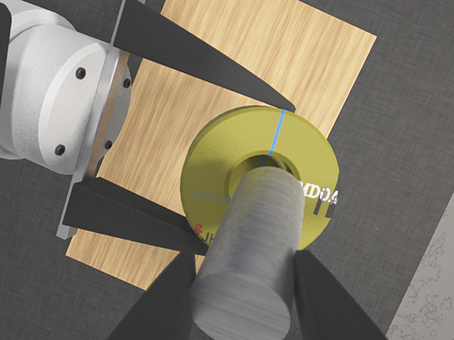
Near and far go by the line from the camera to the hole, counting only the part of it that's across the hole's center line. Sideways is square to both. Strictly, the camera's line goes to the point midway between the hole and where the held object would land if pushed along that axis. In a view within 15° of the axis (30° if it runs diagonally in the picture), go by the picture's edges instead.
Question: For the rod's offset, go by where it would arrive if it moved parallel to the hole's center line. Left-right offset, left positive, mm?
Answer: -1 mm
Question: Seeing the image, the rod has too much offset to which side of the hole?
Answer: The right
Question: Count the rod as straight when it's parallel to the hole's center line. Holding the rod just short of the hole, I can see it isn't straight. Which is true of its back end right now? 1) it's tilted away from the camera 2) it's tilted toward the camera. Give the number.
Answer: 1
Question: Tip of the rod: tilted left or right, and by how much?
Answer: Right by 23°
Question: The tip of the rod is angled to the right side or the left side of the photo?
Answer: It is angled to the right side.
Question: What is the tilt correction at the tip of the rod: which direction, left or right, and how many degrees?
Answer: Left, 23°
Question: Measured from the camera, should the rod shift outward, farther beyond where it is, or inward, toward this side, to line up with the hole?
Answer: Inward
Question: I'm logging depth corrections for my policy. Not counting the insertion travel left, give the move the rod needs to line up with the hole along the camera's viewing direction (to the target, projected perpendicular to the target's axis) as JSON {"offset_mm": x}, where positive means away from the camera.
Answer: {"offset_mm": -2}
